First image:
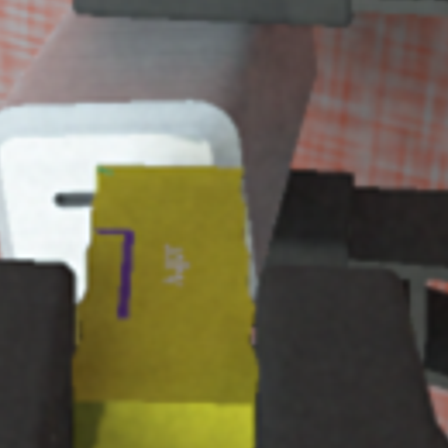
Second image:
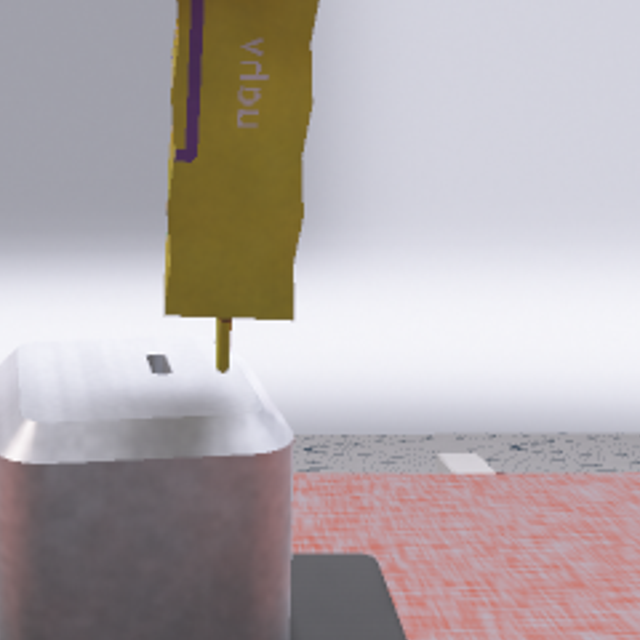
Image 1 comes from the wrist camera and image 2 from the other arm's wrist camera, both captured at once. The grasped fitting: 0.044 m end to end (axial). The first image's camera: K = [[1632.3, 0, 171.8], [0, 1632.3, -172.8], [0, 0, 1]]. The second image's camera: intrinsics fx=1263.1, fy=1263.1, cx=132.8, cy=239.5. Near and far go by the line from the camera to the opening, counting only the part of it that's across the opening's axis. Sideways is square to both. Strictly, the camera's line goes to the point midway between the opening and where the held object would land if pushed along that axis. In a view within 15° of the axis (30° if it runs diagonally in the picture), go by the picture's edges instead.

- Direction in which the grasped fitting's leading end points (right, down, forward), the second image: [-0.02, 0.92, 0.39]
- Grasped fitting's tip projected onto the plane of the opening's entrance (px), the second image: (221, 399)
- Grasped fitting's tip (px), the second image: (221, 357)
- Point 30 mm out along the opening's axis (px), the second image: (158, 15)

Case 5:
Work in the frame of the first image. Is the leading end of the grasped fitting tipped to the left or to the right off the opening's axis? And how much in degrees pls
Left, 9 degrees
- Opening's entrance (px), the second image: (158, 363)

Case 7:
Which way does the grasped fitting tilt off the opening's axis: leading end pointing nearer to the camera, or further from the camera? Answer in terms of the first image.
Further

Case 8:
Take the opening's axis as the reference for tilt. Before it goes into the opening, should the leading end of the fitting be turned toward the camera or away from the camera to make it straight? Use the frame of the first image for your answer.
toward

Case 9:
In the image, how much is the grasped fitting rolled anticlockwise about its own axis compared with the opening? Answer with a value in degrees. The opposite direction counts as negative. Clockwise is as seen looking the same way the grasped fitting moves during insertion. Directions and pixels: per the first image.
-8
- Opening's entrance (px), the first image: (82, 200)
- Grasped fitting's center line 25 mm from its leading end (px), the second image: (239, 49)
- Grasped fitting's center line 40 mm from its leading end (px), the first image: (163, 428)
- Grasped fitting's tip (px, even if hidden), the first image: (169, 180)
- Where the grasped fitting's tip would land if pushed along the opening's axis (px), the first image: (176, 163)

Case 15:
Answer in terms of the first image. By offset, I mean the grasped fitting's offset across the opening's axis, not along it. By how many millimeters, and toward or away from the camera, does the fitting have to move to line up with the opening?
8 mm away from the camera.

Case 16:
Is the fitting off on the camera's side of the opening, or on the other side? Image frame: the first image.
the camera's side

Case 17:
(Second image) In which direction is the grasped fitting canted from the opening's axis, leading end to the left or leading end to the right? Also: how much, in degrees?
Left, 2 degrees
